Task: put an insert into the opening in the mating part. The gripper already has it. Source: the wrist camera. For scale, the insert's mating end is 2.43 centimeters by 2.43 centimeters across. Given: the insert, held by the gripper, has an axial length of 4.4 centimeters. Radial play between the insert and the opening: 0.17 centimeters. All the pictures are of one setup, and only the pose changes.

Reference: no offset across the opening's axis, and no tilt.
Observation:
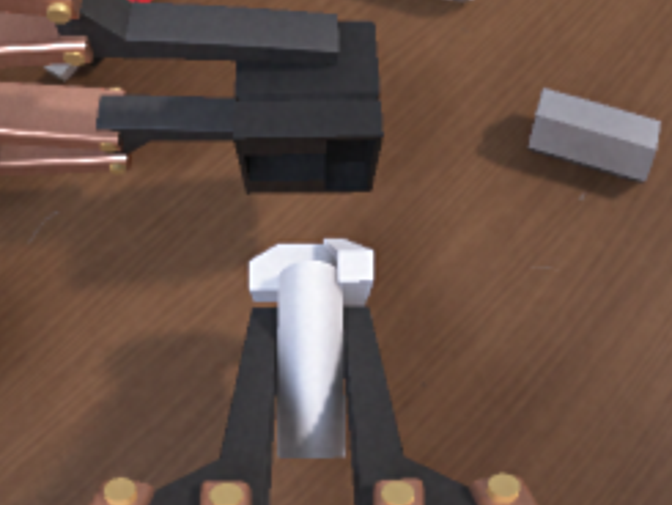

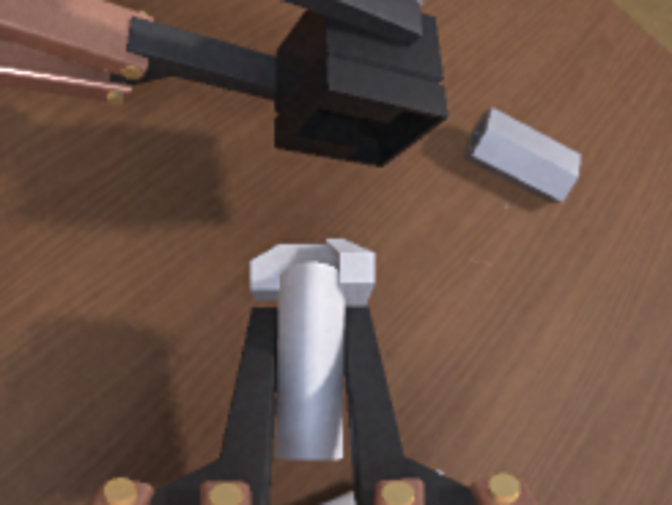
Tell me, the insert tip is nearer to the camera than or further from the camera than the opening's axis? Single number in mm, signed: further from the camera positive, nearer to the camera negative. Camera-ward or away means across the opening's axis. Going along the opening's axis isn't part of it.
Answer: -5.3
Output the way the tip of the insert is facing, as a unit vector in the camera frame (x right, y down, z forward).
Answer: [0.02, -0.93, 0.38]
